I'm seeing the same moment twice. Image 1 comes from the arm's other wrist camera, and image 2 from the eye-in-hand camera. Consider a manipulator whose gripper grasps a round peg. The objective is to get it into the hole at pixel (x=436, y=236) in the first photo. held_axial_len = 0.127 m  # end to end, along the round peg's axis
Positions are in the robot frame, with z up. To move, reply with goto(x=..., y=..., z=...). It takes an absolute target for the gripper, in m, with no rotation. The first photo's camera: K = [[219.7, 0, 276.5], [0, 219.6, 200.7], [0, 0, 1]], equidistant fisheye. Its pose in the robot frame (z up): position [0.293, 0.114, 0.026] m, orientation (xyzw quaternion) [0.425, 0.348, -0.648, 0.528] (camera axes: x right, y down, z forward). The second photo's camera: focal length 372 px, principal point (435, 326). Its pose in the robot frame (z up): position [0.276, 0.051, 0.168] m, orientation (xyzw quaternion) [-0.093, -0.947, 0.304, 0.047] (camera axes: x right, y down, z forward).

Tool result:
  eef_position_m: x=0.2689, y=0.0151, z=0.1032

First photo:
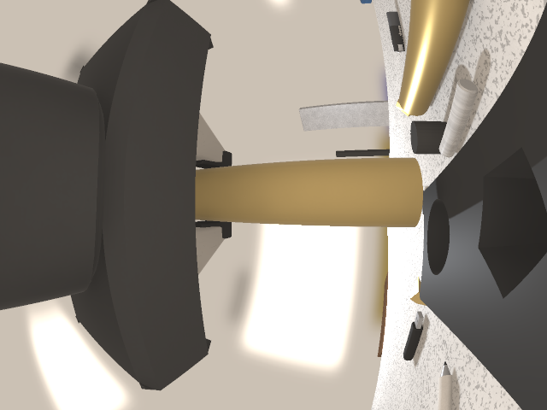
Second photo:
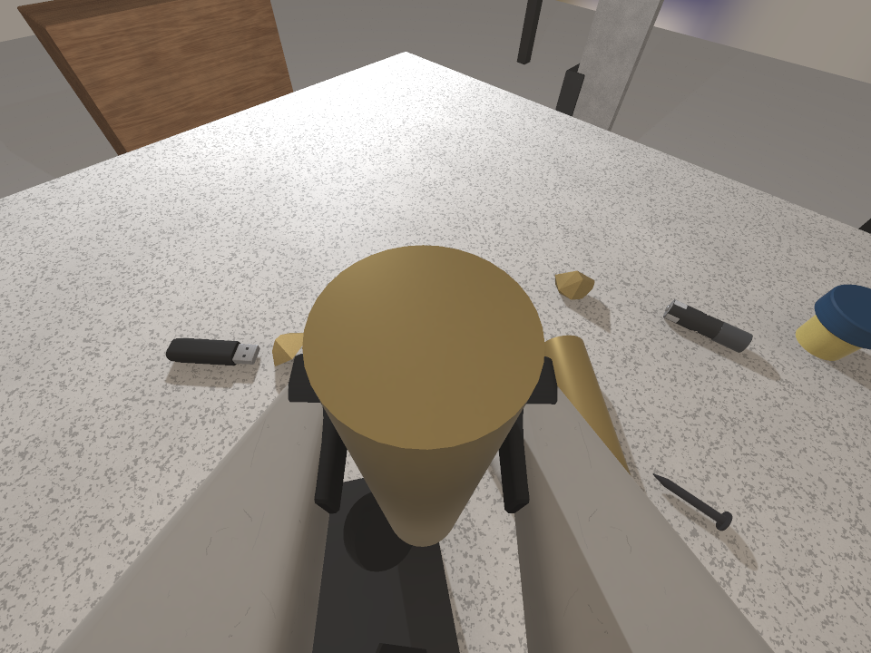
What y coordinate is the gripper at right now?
0.0151
